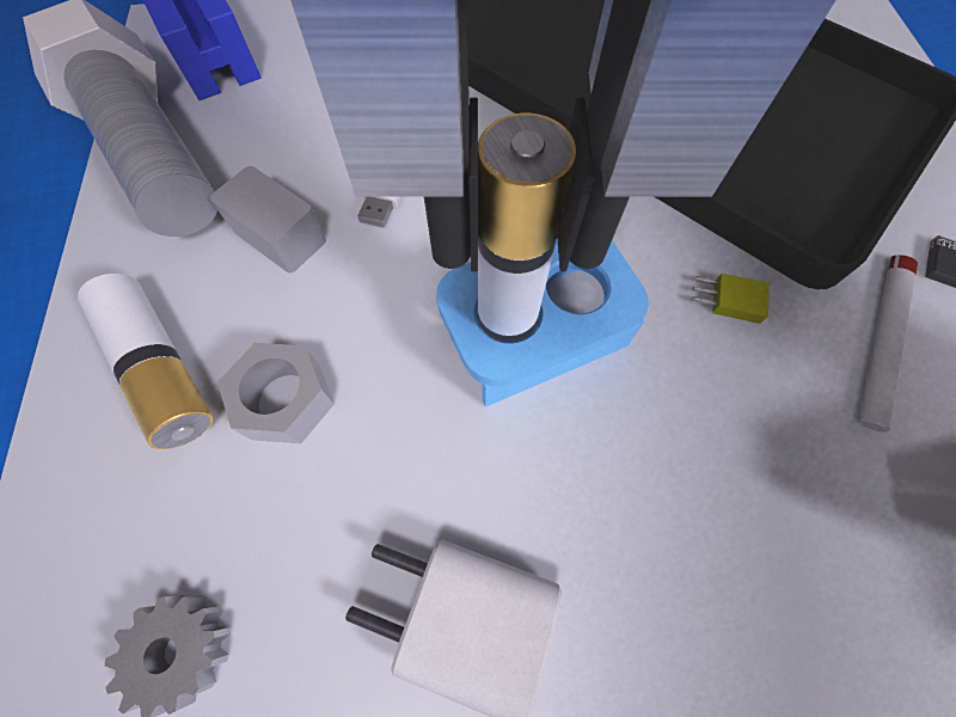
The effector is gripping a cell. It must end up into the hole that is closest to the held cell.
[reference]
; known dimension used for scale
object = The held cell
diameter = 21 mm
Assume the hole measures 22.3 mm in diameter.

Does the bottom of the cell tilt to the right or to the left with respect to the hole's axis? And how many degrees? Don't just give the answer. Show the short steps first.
Bottom at [508, 308]
50 mm back along its center line: [519, 210]
If it were straight, that would be at [519, 210]
The difference has a component of 0.0 px to the right
At about 4.02 px/mm, that's 0.0 / 4.02 = 0.0 mm
Its top leans asin(0.0 / 50) = 0° that way
Answer: 0 degrees
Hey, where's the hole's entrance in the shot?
[508, 312]
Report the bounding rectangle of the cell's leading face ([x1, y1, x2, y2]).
[477, 282, 538, 336]
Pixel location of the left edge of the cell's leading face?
[478, 305]
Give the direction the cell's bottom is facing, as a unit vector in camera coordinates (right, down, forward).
[0.00, 0.39, 0.92]
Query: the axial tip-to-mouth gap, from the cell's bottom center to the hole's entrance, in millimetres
2.9 mm
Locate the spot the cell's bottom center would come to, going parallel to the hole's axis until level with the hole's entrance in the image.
[507, 312]
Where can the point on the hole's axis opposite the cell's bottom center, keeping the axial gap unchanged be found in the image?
[508, 308]
